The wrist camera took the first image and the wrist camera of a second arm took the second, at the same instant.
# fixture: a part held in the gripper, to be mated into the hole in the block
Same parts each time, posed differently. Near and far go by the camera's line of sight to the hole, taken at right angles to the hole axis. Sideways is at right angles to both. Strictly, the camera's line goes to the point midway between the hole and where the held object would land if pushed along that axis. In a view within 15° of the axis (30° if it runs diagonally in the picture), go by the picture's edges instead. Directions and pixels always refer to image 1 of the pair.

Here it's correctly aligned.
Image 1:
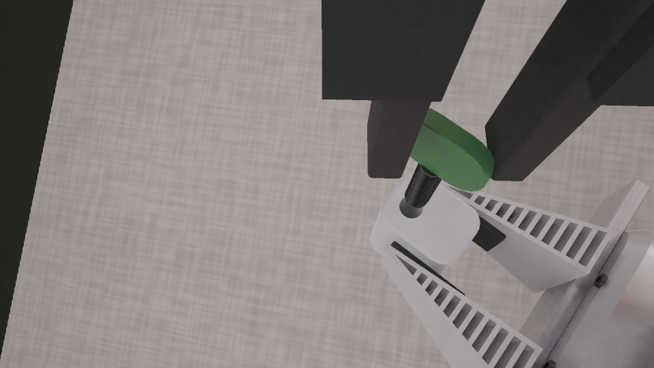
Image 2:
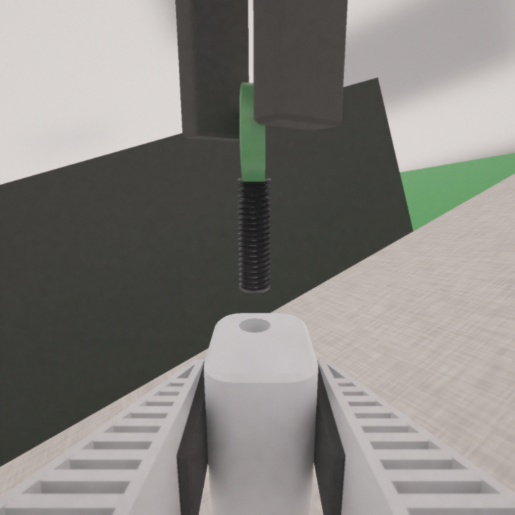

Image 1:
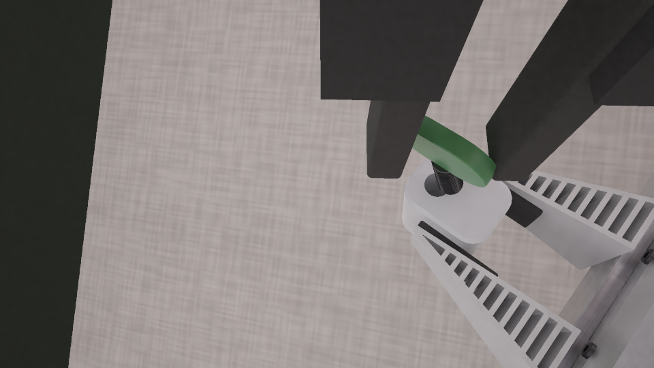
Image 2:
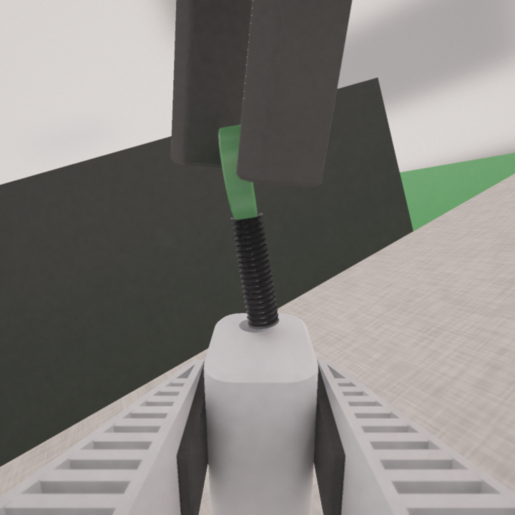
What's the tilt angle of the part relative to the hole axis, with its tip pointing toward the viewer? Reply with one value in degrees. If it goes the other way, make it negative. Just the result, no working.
-7

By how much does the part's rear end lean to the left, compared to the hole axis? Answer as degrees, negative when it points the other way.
8
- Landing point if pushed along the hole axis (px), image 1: (450, 185)
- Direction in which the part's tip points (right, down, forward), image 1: [0.29, 0.24, 0.93]
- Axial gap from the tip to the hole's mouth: 0.0021 m
